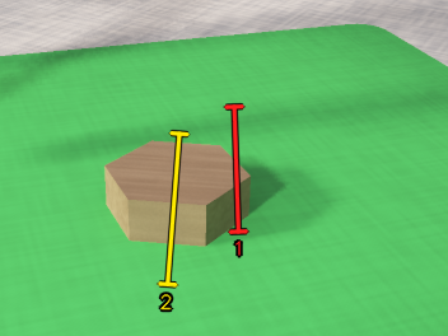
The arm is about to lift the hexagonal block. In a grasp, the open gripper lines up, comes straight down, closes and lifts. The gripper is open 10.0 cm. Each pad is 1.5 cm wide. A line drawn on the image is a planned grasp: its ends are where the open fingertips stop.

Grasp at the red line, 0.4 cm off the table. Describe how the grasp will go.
A finger catches its edge, and pushes it aside.
